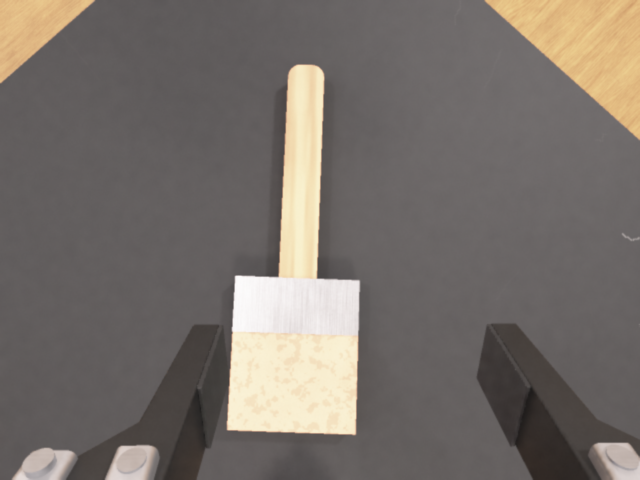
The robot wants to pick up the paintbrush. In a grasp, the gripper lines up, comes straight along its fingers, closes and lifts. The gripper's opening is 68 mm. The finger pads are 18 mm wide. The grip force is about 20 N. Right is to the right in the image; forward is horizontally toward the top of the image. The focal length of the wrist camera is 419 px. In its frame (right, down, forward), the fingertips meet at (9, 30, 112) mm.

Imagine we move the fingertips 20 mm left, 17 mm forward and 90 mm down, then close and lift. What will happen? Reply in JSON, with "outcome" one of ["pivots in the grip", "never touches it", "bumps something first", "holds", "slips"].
{"outcome": "holds"}
